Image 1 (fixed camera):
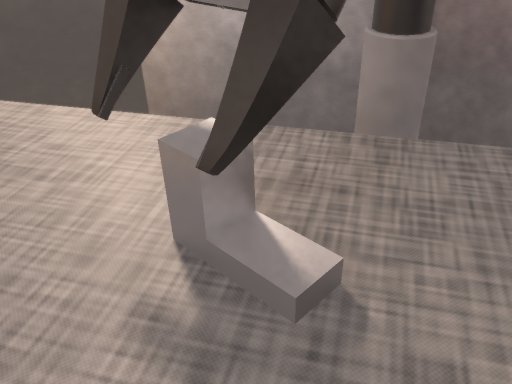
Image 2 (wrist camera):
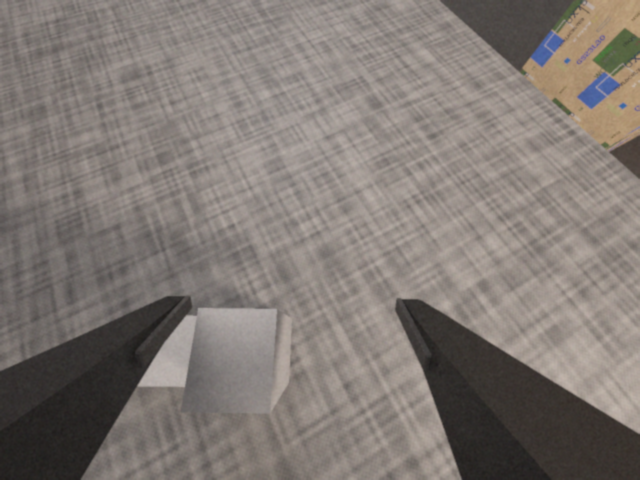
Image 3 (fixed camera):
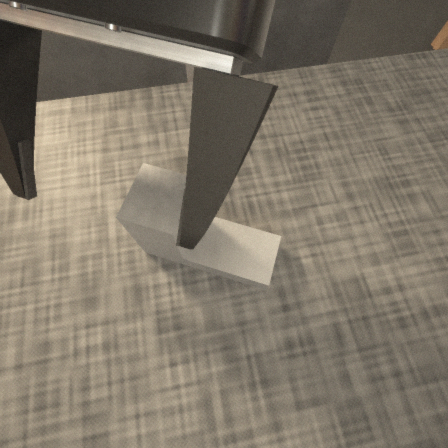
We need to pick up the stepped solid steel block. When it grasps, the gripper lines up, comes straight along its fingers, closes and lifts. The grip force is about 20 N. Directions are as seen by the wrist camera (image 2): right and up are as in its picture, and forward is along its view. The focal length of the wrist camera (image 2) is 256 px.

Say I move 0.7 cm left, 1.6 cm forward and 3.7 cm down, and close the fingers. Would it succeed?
Yes
